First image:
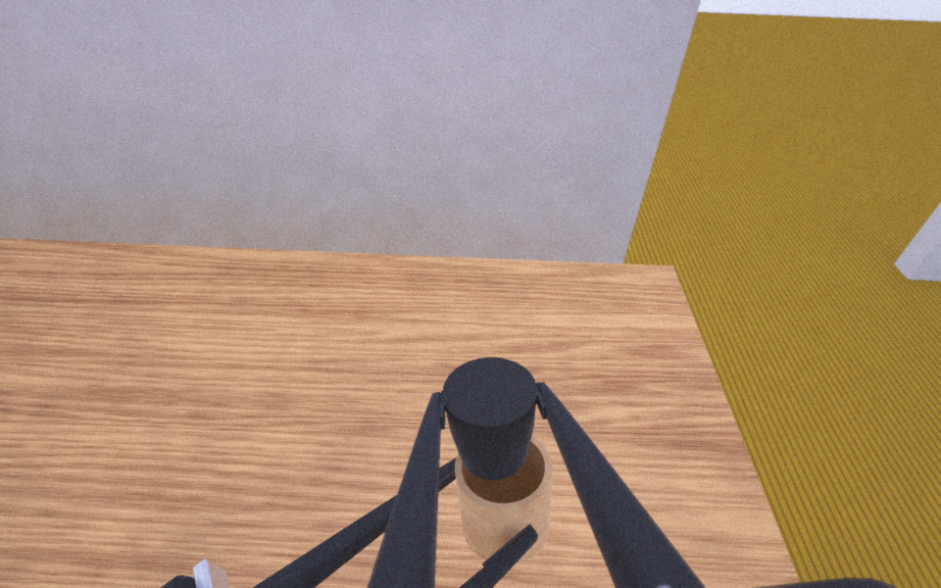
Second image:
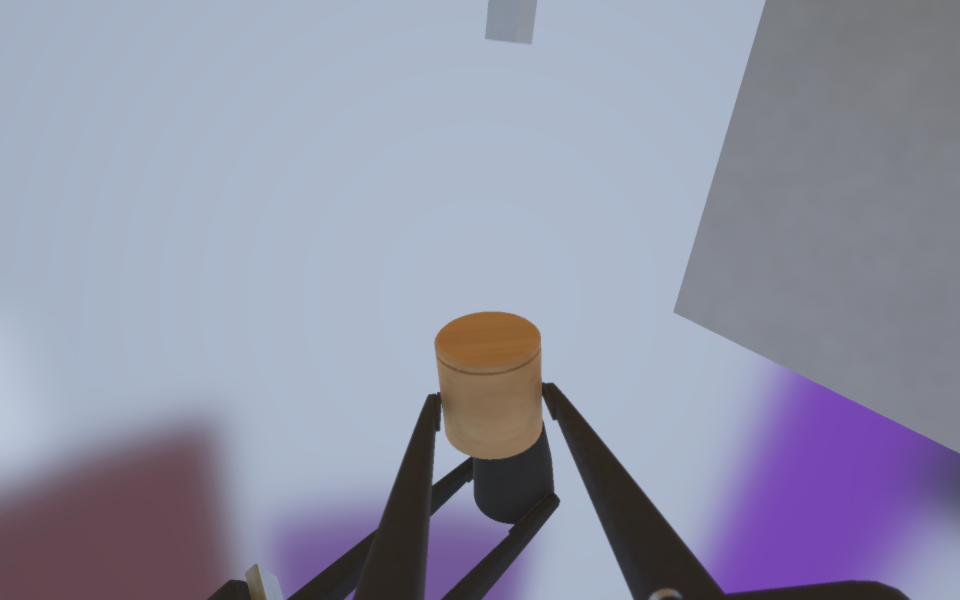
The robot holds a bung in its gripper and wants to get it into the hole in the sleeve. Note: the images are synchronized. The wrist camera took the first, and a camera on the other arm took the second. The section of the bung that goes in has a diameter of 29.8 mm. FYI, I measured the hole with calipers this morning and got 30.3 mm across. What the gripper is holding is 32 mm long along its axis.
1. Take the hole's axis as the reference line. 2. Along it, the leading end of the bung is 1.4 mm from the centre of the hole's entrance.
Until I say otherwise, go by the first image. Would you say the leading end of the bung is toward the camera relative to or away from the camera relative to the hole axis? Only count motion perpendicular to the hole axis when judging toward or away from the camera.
Away
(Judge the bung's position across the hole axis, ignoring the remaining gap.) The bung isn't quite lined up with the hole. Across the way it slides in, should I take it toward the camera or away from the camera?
toward
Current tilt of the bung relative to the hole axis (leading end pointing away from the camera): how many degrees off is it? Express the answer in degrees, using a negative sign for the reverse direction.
0
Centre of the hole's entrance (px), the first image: (503, 465)
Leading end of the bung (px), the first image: (493, 451)
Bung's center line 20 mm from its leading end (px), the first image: (491, 414)
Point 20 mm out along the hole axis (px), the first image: (501, 428)
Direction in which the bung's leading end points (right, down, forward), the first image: [0.07, 0.82, 0.57]
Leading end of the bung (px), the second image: (510, 425)
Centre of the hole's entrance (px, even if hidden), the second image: (493, 424)
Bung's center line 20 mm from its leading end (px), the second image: (512, 466)
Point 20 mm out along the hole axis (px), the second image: (496, 465)
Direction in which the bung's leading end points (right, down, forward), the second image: [-0.07, -0.89, -0.45]
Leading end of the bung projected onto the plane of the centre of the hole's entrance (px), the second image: (510, 422)
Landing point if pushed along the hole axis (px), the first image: (493, 453)
